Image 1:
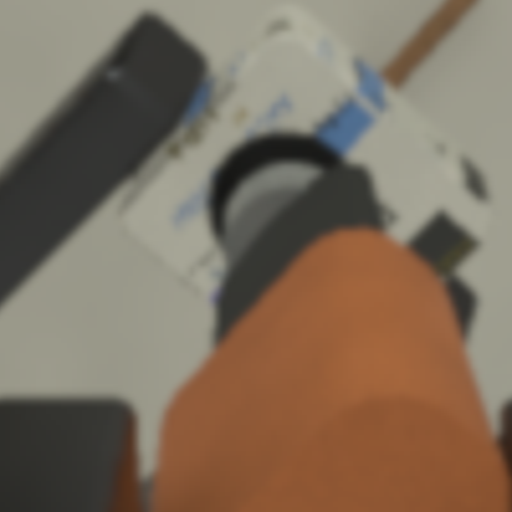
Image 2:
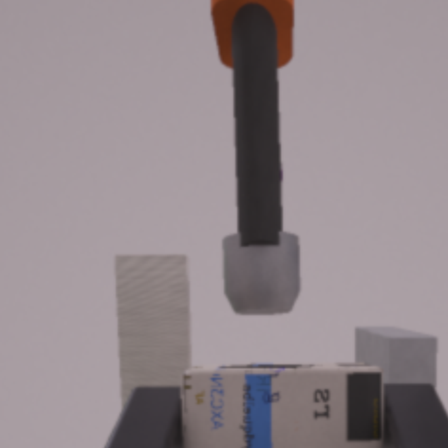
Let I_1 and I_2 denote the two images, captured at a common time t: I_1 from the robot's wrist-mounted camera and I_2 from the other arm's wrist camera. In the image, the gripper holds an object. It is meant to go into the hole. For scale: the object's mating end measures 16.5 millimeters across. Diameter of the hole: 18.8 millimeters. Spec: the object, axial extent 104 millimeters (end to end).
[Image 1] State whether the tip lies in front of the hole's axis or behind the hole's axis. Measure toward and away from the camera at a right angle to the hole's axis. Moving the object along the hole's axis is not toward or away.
in front
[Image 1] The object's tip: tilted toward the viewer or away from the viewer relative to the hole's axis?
away
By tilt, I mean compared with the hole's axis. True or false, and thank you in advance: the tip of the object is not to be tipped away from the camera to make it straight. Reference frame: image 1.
True
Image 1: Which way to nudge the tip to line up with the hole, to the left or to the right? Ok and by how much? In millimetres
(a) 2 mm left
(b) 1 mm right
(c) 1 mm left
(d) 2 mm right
c
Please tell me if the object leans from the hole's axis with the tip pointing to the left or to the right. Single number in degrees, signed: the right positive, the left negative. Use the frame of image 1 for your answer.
-1.8
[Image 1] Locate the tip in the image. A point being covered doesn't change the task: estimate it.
(290, 220)
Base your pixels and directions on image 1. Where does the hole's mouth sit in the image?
(284, 206)
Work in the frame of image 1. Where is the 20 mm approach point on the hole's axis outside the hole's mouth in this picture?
(282, 258)
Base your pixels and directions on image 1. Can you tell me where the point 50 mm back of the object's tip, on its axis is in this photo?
(301, 348)
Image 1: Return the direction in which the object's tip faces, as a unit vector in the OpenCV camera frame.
[-0.03, -0.38, 0.93]
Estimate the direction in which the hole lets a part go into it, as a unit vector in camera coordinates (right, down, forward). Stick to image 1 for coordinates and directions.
[0.00, -0.44, 0.90]
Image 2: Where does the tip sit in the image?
(262, 312)
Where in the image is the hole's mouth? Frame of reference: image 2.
(266, 366)
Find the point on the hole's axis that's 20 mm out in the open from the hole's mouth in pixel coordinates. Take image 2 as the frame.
(265, 271)
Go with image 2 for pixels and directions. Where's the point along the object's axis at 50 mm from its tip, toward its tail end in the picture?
(255, 76)
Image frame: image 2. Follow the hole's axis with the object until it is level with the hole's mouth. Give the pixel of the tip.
(263, 366)
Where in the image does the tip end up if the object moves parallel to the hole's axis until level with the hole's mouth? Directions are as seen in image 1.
(291, 192)
